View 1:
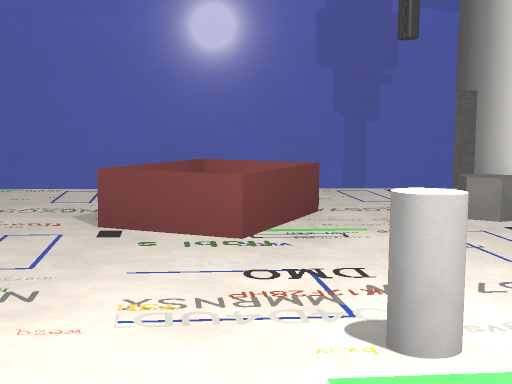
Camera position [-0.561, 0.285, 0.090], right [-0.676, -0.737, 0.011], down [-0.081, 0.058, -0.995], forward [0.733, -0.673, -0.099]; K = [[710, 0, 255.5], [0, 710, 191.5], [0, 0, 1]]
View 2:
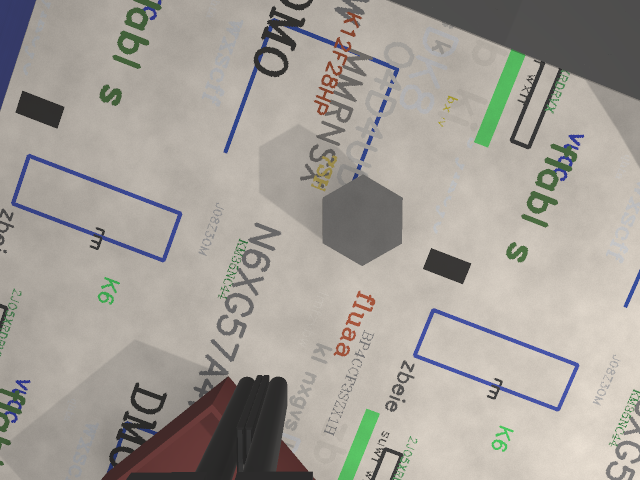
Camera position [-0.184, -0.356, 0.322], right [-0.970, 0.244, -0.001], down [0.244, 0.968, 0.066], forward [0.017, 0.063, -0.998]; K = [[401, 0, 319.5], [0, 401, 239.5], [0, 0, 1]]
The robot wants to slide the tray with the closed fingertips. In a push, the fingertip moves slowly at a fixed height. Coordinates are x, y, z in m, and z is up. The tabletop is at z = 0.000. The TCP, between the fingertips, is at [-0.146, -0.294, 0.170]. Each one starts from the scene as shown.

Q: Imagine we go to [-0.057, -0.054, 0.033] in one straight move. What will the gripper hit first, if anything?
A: Nothing

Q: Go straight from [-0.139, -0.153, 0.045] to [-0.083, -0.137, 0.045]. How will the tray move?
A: It slides along with almost no turn.

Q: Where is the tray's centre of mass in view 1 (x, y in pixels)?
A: [218, 200]

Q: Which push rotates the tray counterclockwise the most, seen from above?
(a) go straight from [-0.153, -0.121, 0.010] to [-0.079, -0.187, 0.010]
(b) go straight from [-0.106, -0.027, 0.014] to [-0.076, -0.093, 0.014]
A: (a)

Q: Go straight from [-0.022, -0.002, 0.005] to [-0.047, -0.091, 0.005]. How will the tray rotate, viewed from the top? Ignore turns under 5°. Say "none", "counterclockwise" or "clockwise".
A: counterclockwise

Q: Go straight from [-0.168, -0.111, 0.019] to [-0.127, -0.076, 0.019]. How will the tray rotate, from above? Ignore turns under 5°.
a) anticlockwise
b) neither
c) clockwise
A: c
